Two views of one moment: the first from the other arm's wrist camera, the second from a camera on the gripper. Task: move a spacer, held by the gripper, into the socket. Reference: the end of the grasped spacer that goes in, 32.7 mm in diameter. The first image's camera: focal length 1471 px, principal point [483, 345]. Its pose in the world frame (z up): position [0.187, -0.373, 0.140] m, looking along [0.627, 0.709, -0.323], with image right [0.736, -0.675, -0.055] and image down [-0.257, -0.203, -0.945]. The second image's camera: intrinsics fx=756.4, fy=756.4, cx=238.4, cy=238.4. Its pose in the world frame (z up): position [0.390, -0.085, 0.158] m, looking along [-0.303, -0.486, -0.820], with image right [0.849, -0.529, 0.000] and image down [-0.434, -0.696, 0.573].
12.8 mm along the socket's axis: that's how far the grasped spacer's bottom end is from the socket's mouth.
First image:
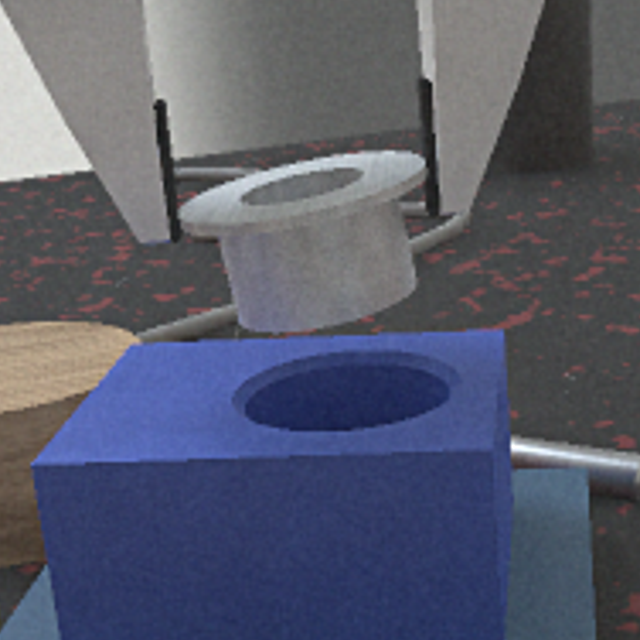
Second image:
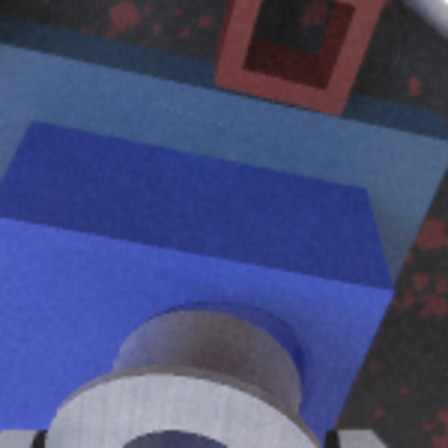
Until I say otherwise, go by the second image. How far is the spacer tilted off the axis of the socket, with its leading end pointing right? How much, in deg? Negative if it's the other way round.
7
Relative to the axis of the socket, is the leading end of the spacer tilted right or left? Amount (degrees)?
right, 7 deg
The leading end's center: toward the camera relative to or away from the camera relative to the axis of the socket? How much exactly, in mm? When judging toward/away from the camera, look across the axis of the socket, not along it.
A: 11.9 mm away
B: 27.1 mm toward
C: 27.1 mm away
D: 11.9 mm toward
D
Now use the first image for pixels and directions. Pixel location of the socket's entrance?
[346, 388]
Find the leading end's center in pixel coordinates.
[328, 299]
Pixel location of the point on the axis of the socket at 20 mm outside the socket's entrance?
[336, 278]
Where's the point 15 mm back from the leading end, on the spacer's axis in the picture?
[309, 219]
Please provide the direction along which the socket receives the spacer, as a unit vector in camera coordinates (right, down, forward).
[0.06, 0.94, 0.32]
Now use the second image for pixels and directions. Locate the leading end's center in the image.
[207, 382]
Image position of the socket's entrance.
[216, 378]
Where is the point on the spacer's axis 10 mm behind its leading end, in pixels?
[197, 426]
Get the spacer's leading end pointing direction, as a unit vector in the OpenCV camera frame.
[0.13, -0.55, 0.82]
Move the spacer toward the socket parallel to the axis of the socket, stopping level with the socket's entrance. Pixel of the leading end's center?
[209, 333]
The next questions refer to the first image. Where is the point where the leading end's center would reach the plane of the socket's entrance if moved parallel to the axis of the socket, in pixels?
[334, 366]
